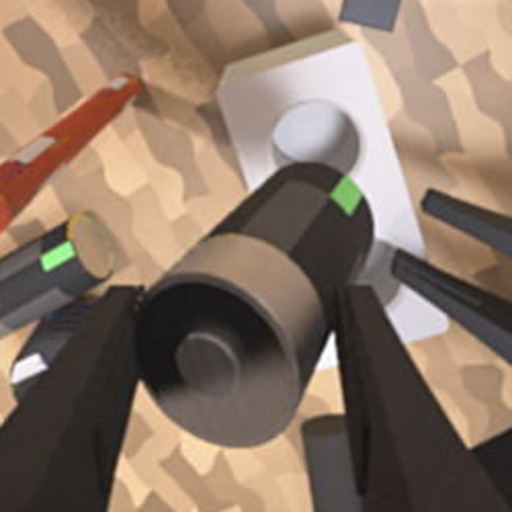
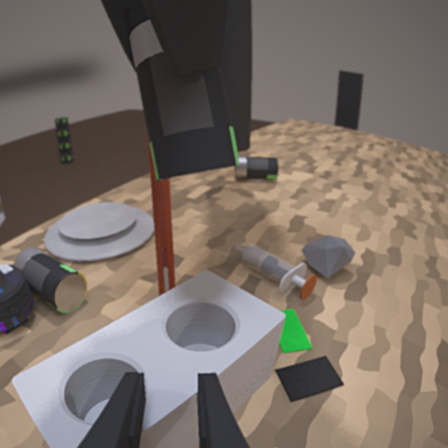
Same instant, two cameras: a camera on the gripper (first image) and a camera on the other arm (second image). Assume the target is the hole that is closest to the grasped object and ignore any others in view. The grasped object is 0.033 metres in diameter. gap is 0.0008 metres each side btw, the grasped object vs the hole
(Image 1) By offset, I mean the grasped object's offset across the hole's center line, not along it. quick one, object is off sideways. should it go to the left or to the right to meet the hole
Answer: to the right

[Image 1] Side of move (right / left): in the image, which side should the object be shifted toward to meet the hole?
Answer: Right
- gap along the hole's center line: 72.7 mm

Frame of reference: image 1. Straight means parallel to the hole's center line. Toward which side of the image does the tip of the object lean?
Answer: Right
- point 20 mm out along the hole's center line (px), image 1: (320, 164)
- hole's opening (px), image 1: (316, 147)
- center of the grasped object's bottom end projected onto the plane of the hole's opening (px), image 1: (298, 142)
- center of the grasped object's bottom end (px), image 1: (313, 220)
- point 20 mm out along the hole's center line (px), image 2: (200, 290)

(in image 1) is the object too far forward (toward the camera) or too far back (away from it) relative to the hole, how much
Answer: too far forward, 3.7 mm

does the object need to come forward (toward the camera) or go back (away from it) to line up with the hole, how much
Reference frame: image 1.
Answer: back, 3.7 mm
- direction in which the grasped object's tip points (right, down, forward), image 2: [0.19, 0.96, 0.23]
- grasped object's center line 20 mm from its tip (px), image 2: (188, 123)
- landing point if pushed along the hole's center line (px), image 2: (198, 312)
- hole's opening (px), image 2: (200, 322)
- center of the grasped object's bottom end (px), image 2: (198, 172)
